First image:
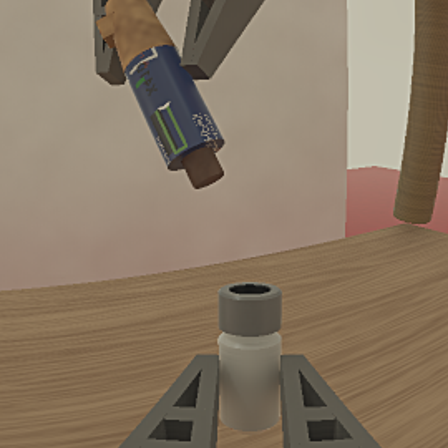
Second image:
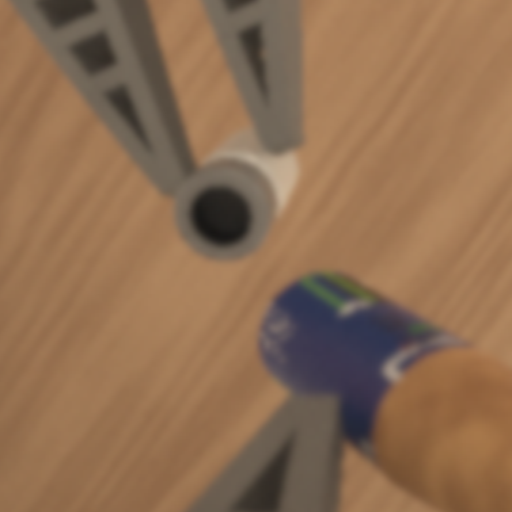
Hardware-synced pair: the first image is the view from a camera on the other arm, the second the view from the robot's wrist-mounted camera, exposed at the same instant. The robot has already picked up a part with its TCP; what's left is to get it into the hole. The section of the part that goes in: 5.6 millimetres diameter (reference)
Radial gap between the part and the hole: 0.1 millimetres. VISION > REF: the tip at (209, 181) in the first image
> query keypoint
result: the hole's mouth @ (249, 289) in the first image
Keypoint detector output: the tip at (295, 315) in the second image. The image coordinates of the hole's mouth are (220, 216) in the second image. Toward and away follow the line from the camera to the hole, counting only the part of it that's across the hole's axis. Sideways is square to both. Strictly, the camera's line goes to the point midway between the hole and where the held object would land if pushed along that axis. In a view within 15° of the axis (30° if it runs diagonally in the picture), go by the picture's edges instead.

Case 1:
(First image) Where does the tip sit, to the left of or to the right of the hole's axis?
Left
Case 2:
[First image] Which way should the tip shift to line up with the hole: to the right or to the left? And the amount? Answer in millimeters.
Right, 6 mm
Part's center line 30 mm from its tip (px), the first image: (139, 36)
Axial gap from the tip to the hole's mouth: 16 mm
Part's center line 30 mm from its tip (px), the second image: (504, 460)
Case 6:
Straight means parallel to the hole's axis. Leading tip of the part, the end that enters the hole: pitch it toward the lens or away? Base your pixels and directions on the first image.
Away
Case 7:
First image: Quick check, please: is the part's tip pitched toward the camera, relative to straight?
Yes
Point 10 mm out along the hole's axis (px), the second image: (199, 245)
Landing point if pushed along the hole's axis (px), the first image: (210, 277)
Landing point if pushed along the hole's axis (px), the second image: (315, 259)
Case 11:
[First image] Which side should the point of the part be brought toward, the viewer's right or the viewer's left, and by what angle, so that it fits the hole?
The viewer's left, 27°
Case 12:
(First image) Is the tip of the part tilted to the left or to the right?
The tip is tilted to the right.
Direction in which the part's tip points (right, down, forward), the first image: [0.46, 0.83, -0.31]
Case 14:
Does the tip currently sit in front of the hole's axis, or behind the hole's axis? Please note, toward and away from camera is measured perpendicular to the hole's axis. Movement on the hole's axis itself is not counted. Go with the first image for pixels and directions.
Behind
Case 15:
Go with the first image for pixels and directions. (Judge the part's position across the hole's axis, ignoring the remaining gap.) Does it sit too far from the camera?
Yes.
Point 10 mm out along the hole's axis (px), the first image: (249, 223)
